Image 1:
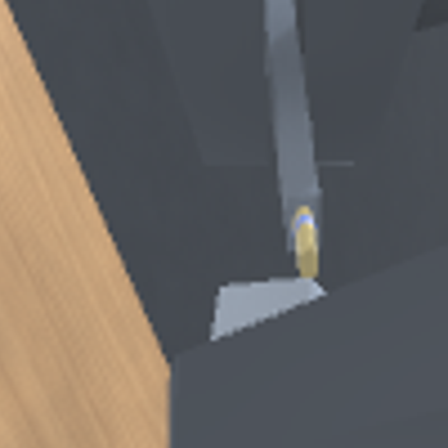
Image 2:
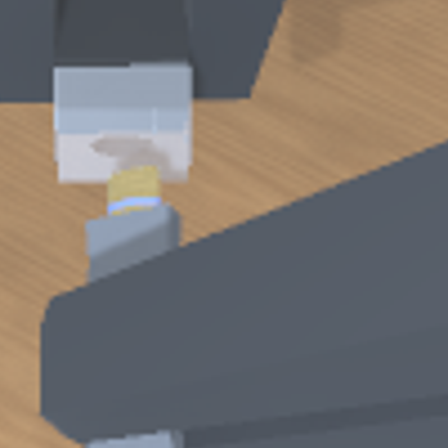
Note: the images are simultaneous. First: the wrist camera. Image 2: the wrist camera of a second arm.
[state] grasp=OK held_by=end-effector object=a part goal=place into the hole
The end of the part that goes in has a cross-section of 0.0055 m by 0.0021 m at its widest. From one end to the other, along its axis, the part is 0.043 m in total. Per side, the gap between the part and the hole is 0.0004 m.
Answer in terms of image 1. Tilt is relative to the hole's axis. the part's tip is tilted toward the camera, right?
yes
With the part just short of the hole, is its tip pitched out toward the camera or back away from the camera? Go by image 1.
Out toward the camera
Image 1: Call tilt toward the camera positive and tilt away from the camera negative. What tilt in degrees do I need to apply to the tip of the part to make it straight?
-8°
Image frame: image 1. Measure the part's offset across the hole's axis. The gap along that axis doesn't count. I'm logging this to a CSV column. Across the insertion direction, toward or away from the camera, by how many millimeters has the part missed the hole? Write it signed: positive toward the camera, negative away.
1
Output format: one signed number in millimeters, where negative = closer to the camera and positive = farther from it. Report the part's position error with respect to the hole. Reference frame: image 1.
-1
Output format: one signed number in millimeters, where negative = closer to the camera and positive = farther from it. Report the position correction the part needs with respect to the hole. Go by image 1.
1
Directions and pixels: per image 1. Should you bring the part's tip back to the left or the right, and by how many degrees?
The left, 13°
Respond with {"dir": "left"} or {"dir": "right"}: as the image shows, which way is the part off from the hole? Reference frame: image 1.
{"dir": "right"}
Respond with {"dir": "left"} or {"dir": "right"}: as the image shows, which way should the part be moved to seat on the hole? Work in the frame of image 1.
{"dir": "left"}
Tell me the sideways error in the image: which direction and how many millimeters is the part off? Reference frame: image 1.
Right, 1 mm
